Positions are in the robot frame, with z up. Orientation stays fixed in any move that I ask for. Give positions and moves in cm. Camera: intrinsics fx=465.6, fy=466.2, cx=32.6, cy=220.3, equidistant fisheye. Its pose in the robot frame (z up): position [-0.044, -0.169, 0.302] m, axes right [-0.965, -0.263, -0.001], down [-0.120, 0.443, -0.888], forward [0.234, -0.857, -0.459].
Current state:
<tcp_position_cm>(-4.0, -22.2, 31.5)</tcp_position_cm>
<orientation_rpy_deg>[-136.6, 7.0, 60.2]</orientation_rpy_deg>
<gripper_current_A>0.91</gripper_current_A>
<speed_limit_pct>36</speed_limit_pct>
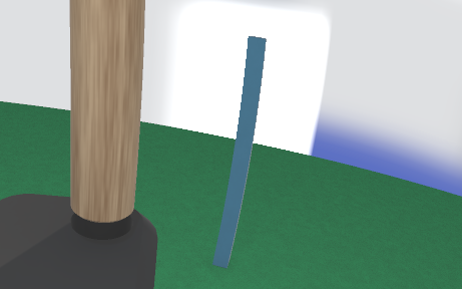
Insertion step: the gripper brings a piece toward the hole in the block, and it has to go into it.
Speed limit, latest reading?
36%
